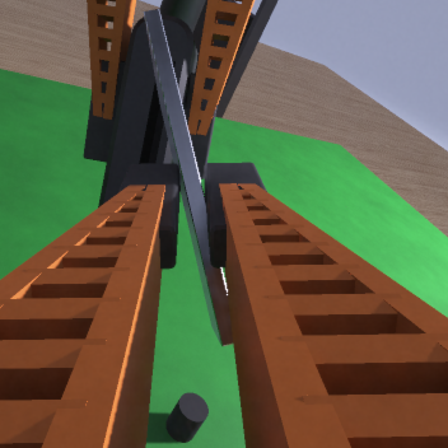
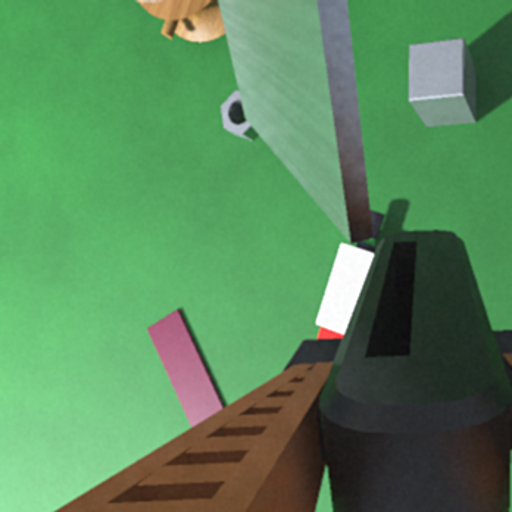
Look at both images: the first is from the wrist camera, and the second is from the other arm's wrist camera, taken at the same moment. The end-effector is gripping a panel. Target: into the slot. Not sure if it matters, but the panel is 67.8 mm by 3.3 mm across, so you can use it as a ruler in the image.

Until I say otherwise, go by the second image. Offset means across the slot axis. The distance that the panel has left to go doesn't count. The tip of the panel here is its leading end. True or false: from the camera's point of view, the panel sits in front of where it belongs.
False
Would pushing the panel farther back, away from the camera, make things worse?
Yes
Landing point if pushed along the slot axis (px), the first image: [194, 202]
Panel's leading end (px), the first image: [190, 209]
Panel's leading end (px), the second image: [294, 165]
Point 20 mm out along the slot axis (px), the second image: [391, 161]
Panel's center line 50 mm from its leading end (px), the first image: [188, 168]
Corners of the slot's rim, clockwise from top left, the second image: [393, 241], [417, 240], [409, 355], [364, 357]
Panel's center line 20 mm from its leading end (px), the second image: [271, 40]
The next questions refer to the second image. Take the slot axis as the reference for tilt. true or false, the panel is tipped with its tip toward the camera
false
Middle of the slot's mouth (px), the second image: [399, 280]
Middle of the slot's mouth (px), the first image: [147, 164]
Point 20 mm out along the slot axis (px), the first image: [136, 165]
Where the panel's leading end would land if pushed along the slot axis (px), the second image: [307, 271]
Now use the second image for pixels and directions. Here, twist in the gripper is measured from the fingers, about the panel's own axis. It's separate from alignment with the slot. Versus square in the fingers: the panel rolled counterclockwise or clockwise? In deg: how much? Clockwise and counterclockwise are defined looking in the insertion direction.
Counterclockwise, 12.4°
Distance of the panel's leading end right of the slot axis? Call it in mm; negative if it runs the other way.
-17
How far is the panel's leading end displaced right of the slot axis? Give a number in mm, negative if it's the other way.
-17
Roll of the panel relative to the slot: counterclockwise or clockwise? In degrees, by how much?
Counterclockwise, 25.2°
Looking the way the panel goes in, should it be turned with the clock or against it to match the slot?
With it
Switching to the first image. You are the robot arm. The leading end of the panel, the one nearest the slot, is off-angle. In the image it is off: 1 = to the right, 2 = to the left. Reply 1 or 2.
2
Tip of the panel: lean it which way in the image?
Right
